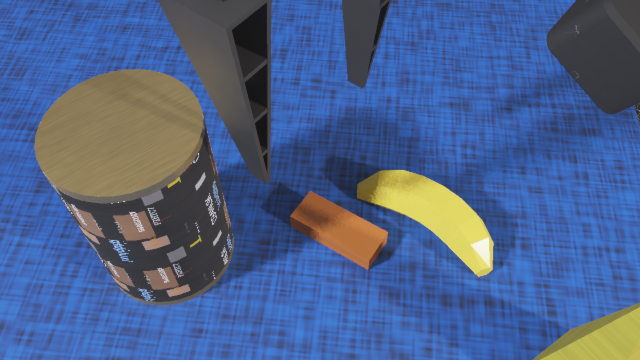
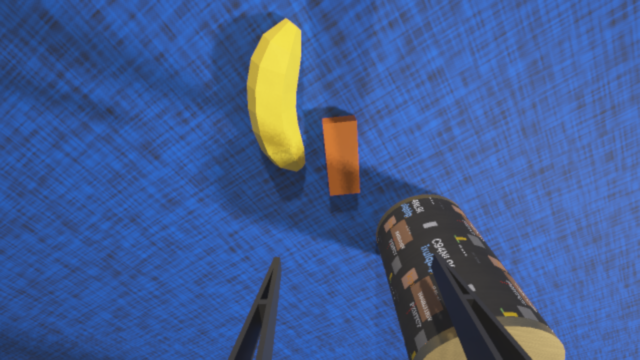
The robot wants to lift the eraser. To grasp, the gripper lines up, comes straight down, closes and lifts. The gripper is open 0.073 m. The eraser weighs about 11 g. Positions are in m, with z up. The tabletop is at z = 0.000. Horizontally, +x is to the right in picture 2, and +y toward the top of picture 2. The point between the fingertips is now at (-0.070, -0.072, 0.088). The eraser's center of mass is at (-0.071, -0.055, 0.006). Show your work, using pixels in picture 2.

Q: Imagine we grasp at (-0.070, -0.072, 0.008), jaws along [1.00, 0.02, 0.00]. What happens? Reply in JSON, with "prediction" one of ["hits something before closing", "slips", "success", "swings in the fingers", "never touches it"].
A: Open fingertips: (292, 181) and (393, 179)
Their height above the table: 0.008 m
Way in: clear.
The fingers overlap it by 0.004 m from their tips.
Width at the pads: 0.021 m
Once gripped, the pads press on it head-on.
Weight: about 11 g
Center of mass: (341, 157), 0.018 m horizontally from the middle of where it's gripped
The pads can hold that.
Answer: {"prediction": "success"}
